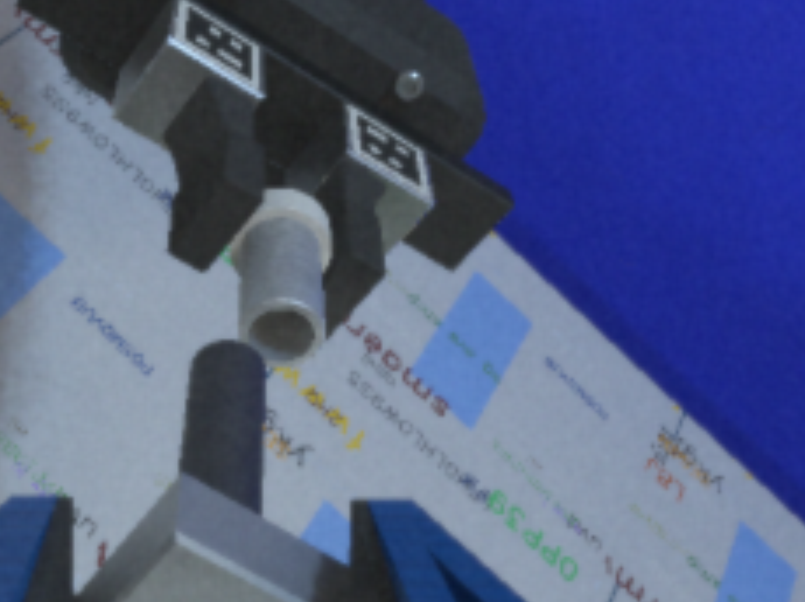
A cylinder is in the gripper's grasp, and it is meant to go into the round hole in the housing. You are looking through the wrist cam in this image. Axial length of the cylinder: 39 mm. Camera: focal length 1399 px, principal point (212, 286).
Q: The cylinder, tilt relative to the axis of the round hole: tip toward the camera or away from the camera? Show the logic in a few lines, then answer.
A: If it were straight, the cylinder would be seen about 38° from end-on
It's seen about 34° from end-on
Its tail end leans 38 - 34 = 4° toward the camera, so its tip points away from the camera
Answer: away

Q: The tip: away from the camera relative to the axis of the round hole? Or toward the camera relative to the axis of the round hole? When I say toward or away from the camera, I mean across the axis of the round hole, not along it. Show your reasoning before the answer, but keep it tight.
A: Tip at (228, 371), round hole at (281, 335)
Gap along the axis ≈ 29.6 mm
Pushed straight in, it lands at (233, 218)
Its miss has a component of 116.9 px toward the camera
Scale that way ≈ 6.72 px/mm
Offset = 116.9 / 6.72 = 17.4 mm
Answer: toward

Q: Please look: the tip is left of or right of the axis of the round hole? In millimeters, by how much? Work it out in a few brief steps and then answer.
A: Tip at (228, 371), round hole at (281, 335)
Gap along the axis ≈ 29.6 mm
Pushed straight in, it lands at (233, 218)
Its miss has a component of 48.7 px left
Scale that way ≈ 8.14 px/mm
Offset = 48.7 / 8.14 = 6.0 mm
Answer: left, 6.0 mm

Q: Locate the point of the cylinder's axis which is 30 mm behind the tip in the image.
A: (213, 573)

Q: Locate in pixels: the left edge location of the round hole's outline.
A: (248, 335)

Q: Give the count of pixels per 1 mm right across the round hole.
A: 7.9

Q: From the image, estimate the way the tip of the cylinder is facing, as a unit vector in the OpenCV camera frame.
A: [0.05, -0.51, 0.86]

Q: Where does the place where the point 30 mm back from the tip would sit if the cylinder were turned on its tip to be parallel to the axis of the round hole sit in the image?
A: (220, 591)
